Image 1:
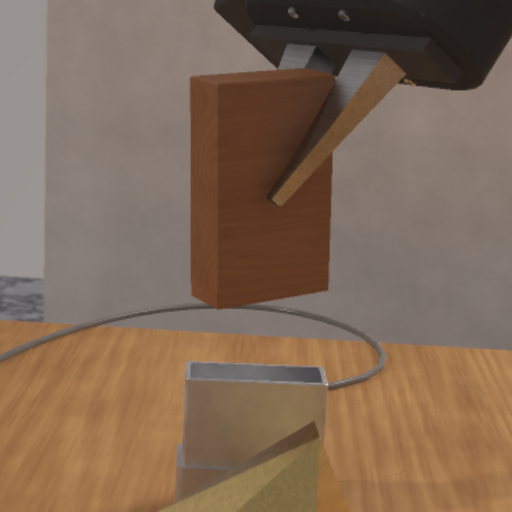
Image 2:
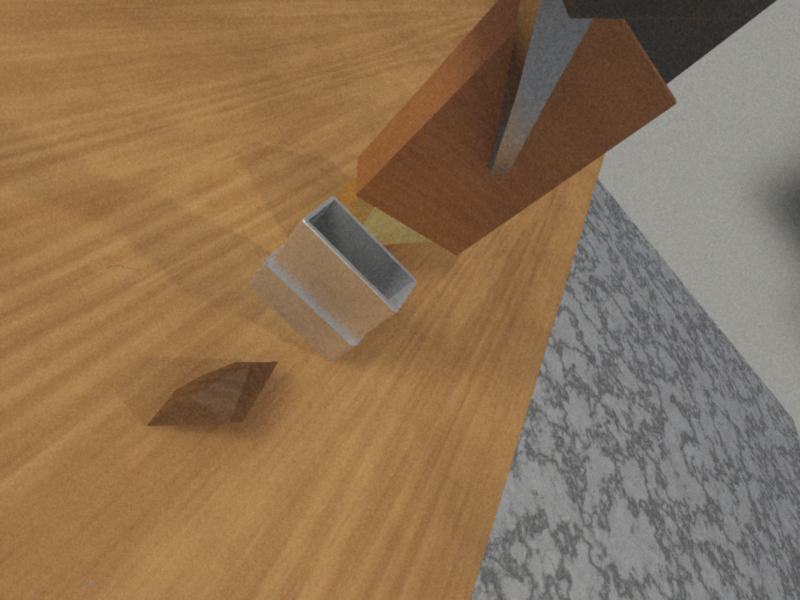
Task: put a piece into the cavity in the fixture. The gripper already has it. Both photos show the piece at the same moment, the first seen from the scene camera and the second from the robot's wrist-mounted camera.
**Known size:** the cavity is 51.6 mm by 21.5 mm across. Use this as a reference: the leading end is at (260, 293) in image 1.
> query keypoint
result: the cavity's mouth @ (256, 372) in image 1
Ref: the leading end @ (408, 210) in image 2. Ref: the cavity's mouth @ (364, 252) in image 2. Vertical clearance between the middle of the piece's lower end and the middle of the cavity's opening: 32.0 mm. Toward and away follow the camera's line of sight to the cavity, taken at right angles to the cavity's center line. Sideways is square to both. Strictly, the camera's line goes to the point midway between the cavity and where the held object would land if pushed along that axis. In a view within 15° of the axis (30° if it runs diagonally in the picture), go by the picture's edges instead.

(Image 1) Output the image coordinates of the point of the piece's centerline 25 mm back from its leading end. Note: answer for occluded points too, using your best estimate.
(261, 231)
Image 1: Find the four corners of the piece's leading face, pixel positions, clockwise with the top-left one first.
(192, 296), (299, 278), (326, 291), (217, 309)
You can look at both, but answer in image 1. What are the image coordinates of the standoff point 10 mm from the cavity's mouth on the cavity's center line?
(257, 348)
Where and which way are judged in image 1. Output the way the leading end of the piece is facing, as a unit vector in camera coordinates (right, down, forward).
[-0.02, 0.94, 0.35]
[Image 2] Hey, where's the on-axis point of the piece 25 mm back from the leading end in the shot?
(456, 168)
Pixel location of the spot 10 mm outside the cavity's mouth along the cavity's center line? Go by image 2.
(377, 240)
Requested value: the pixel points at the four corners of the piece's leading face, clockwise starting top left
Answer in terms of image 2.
(357, 160), (450, 221), (454, 254), (356, 195)
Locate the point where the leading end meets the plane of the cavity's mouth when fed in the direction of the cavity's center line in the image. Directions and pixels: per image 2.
(364, 252)
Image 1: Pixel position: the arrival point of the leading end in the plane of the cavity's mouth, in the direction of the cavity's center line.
(256, 372)
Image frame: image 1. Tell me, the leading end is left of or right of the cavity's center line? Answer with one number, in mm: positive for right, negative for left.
0.0
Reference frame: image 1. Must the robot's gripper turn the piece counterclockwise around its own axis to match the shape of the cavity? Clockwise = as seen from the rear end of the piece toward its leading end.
No
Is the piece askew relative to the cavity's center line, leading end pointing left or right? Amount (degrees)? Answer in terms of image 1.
2° right
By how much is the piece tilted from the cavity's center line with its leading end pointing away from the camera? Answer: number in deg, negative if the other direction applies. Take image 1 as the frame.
+4
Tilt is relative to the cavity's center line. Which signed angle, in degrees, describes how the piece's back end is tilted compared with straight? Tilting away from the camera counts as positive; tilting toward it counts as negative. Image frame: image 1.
-4°
